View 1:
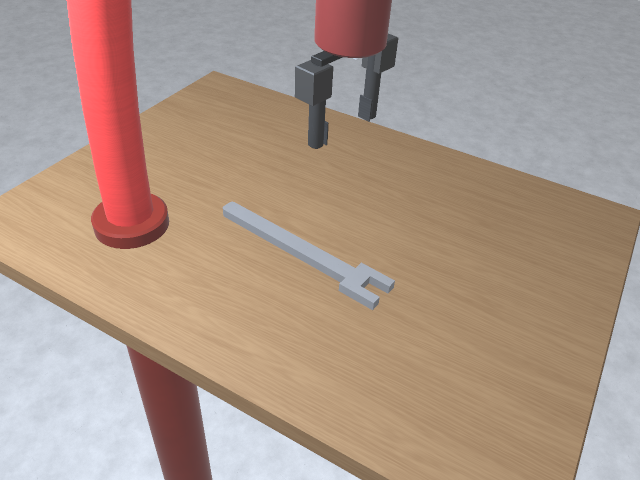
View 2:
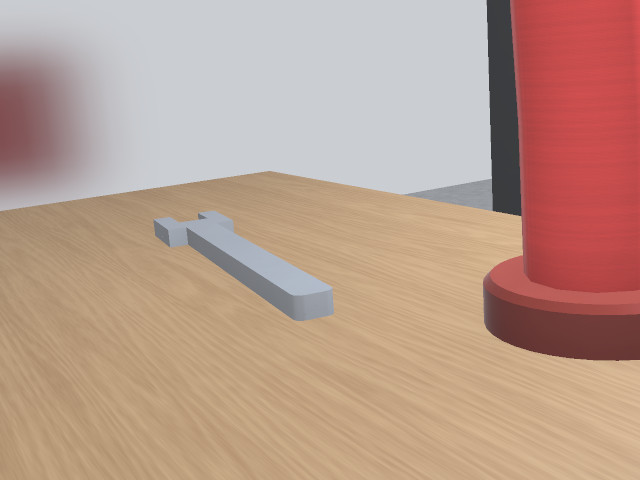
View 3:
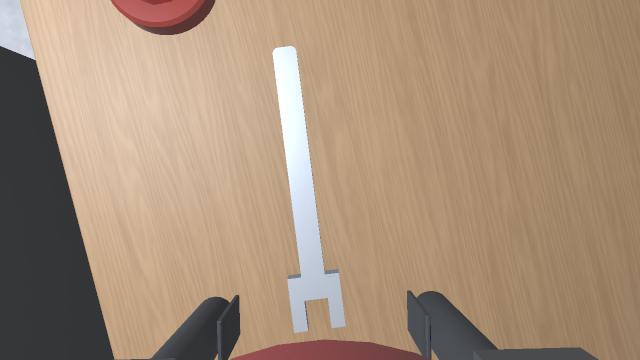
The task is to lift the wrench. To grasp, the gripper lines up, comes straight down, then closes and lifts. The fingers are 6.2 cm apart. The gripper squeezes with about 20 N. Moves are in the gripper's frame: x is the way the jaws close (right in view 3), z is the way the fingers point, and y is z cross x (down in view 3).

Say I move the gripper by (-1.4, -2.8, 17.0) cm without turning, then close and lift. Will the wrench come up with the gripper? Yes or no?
Yes

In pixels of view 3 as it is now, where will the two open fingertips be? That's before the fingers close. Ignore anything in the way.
(267, 203) and (340, 201)

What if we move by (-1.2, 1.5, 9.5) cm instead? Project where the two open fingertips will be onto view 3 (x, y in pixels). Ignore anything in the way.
(255, 280) and (353, 277)

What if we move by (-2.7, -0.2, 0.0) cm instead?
(166, 310) and (333, 306)
